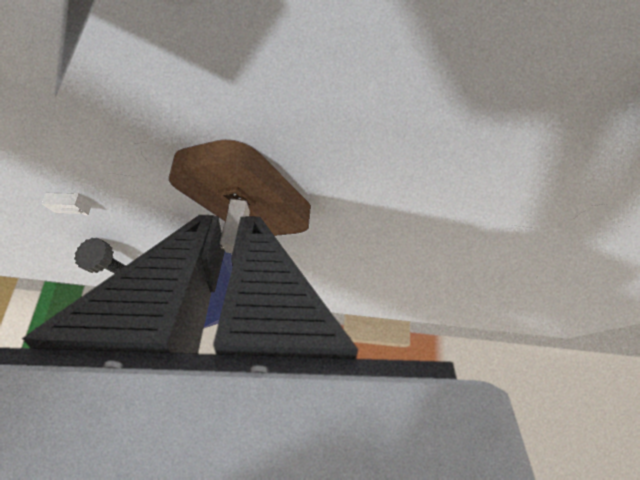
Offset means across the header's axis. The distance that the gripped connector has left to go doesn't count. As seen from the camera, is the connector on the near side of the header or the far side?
near
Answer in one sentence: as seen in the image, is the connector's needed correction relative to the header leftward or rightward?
Its needed correction is leftward.
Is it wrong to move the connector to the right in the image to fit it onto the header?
Yes
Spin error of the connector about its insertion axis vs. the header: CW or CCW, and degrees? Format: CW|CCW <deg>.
CW 26.2
